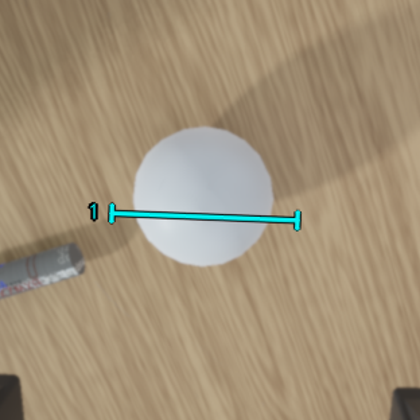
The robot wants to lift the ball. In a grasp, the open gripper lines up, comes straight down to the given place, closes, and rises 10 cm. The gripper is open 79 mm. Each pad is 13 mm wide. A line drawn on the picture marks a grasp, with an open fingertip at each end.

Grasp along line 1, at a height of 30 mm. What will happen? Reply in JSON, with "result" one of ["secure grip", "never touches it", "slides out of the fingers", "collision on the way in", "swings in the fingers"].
{"result": "secure grip"}
